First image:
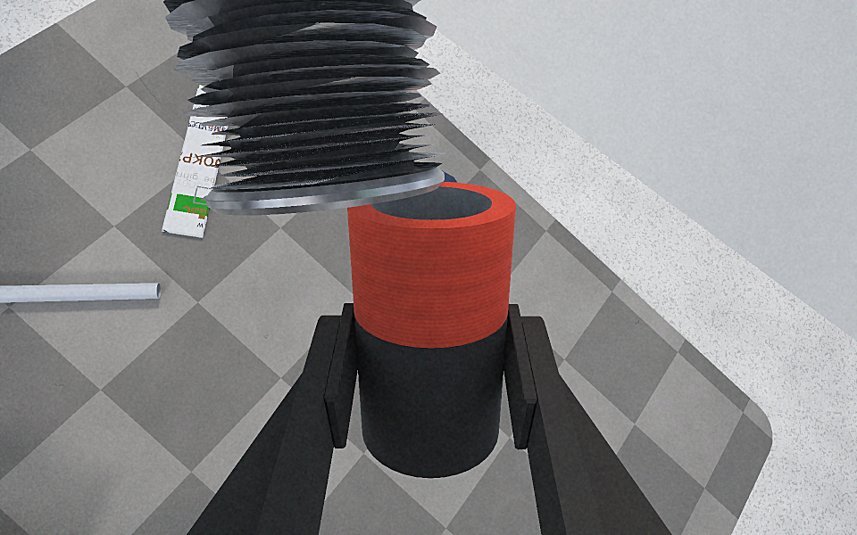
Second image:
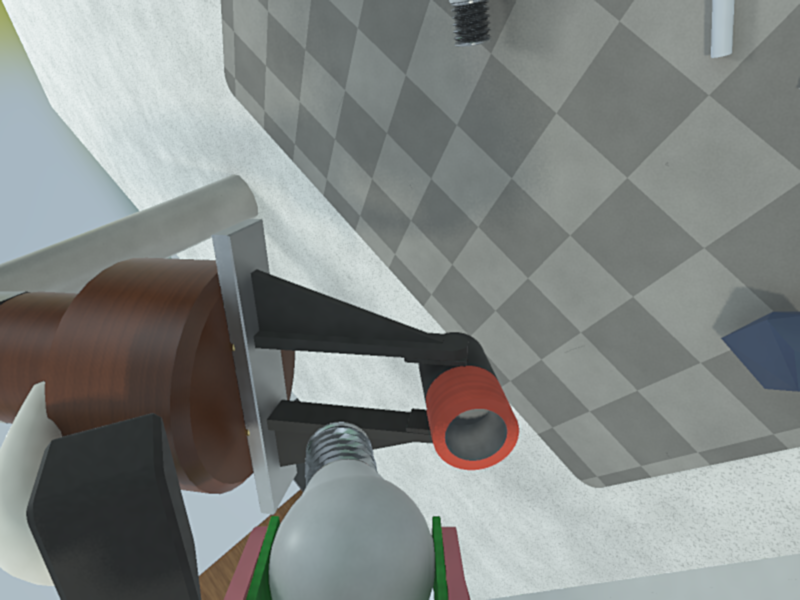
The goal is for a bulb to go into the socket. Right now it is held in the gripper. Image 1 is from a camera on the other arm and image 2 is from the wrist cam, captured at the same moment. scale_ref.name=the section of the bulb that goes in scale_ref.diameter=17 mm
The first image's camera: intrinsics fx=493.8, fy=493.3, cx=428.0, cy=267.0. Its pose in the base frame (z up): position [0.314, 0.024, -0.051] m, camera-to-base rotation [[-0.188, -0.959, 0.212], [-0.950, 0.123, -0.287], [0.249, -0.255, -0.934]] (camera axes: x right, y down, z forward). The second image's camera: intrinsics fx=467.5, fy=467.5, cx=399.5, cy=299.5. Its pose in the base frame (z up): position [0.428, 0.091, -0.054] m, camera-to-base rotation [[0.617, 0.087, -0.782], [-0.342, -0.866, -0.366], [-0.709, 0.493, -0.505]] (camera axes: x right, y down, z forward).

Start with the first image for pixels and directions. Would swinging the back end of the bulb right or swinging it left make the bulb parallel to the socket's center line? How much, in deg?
right, 5 degrees
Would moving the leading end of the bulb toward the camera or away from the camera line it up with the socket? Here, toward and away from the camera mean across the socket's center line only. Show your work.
The first image: leading end at [331, 195], socket at [431, 201]
The second image: leading end at [338, 449], socket at [476, 435]
Let g be the gap along the axis, d the offset away from the first image's camera, and s the offset to the right in the first image
s ≈ -9.7 mm
In the first image it looks 0.4 mm out along the axis: 0.96 g + 0.27 d + 0.02 s = 0.4
In the second image it looks -34.7 mm across the axis (right is positive): 0.97 d - 0.23 s = -34.7
Solving: g = 11.3 mm, d = -38.1 mm
=> away
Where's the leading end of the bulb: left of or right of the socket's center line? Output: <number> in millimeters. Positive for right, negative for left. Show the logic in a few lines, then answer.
Leading end at [331, 195], socket at [431, 201]
Gap along the axis ≈ 11.3 mm
Pushed straight in, it lands at [341, 332]
Its miss has a component of 83.8 px left
Scale that way ≈ 8.64 px/mm
Offset = 83.8 / 8.64 = 9.7 mm
=> -9.7
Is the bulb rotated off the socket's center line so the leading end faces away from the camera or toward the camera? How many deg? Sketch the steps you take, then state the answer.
If it were straight, the bulb would be seen about 75° from end-on
It's seen about 84° from end-on
Its back end leans 84 - 75 = 9° away from the camera, so its leading end points toward the camera
=> toward, 9 degrees
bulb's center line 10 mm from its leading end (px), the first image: [309, 44]
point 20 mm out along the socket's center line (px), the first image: [432, 58]
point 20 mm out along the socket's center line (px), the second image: [493, 486]
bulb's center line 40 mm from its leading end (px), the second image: [356, 578]
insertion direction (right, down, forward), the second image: [-0.06, -0.37, 0.93]
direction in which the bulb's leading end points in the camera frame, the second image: [-0.20, -0.27, 0.94]
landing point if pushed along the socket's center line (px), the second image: [340, 422]
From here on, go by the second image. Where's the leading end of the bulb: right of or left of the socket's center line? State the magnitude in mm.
left, 37.6 mm
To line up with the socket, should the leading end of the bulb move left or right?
right
